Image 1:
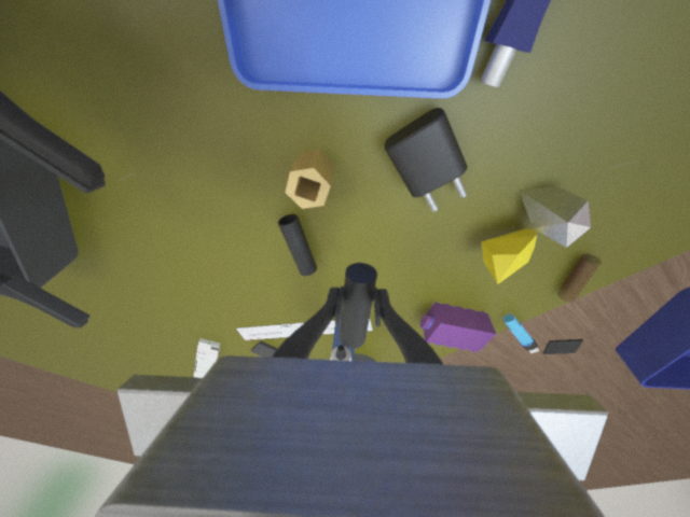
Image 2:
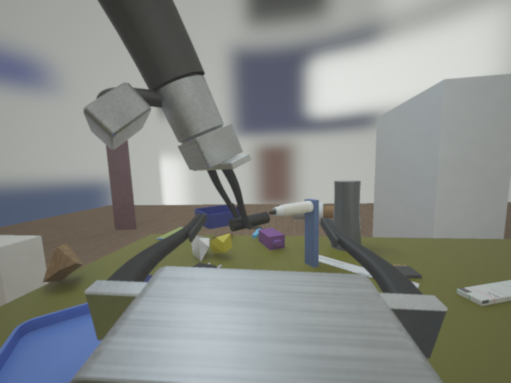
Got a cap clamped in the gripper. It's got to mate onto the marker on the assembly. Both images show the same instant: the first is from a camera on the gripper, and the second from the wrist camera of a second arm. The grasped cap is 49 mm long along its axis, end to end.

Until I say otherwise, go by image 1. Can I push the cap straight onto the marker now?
No. Swing the cap's rear end 2.6° to the left and 3.2° toward the viewer, pivoting on its leading end. Shift the cap 6 mm to the left and 7 mm toward the viewer. Then slide it straight on.
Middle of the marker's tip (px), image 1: (341, 347)
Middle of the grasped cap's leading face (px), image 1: (352, 337)
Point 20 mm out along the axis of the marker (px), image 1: (341, 326)
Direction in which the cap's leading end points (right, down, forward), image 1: [-0.08, 0.79, 0.61]
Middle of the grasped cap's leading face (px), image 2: (266, 217)
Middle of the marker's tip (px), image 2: (270, 212)
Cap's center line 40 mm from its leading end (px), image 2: (238, 223)
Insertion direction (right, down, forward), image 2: [0.84, -0.09, 0.53]
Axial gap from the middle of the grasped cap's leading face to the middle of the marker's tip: 1 mm
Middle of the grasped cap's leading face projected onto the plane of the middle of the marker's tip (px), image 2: (267, 217)
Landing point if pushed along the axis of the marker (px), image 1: (352, 338)
